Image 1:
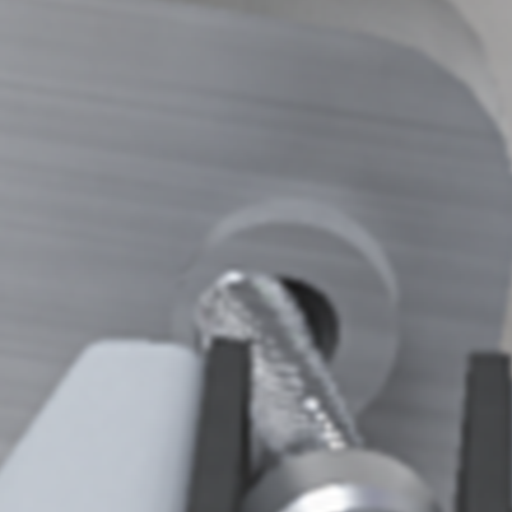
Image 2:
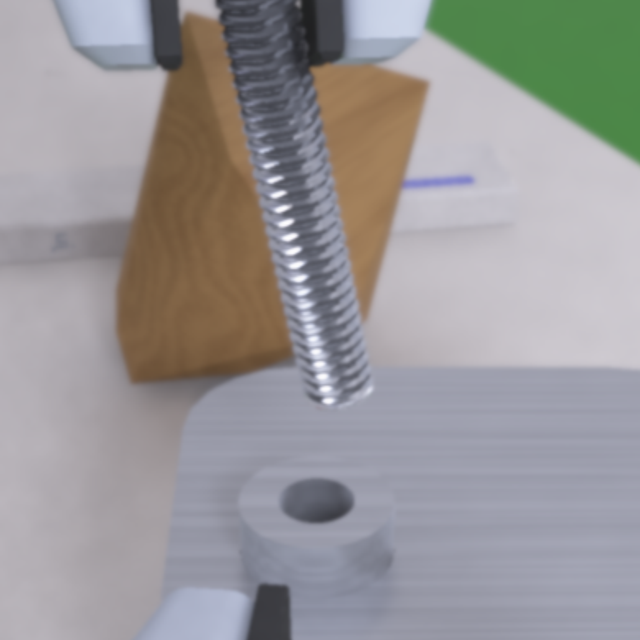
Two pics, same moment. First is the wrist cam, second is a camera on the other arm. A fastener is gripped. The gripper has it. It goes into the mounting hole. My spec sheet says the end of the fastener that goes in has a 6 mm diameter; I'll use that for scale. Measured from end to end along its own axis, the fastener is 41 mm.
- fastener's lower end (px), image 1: (245, 321)
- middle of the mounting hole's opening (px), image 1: (284, 331)
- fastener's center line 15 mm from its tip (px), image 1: (277, 403)
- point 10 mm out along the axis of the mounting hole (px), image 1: (276, 377)
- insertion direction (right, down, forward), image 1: [0.04, -0.27, 0.96]
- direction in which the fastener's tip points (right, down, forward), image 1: [-0.13, -0.27, 0.95]
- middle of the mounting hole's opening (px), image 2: (316, 500)
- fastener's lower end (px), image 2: (339, 391)
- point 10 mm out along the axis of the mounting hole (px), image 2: (314, 406)
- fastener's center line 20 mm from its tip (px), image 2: (292, 171)
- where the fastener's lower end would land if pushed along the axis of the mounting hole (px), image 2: (340, 528)
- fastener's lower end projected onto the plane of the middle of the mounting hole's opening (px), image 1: (259, 260)
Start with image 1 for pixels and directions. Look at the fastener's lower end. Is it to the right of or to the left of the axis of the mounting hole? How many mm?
2 mm left
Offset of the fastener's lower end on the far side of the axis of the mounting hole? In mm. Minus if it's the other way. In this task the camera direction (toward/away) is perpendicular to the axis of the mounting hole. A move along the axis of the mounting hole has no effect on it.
-4
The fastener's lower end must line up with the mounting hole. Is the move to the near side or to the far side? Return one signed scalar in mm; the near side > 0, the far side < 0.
-4
